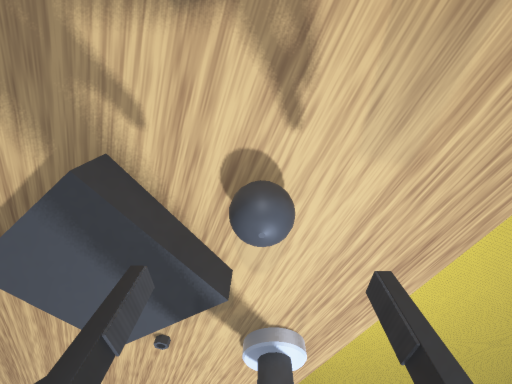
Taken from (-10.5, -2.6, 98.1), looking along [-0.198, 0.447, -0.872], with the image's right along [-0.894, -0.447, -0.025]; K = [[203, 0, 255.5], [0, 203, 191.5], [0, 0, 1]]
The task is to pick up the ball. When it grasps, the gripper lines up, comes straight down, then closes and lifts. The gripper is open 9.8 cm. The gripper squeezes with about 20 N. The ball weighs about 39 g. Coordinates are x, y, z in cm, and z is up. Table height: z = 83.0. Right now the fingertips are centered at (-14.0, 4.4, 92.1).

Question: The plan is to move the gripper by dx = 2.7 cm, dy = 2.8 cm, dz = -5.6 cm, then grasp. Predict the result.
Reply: A finger hits the ball on the way in.

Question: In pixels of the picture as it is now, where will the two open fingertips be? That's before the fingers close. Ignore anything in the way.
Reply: (141, 221) and (276, 224)

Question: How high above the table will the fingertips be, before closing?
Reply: 3.5 cm

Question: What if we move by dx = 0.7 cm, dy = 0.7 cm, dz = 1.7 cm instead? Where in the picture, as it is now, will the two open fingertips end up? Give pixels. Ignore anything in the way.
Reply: (109, 318) and (363, 325)

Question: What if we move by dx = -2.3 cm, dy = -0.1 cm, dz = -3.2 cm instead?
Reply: (213, 243) and (375, 246)

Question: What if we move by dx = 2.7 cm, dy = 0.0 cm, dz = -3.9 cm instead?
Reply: (137, 206) and (301, 208)

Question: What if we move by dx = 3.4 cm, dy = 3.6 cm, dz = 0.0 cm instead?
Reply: (68, 297) and (264, 302)
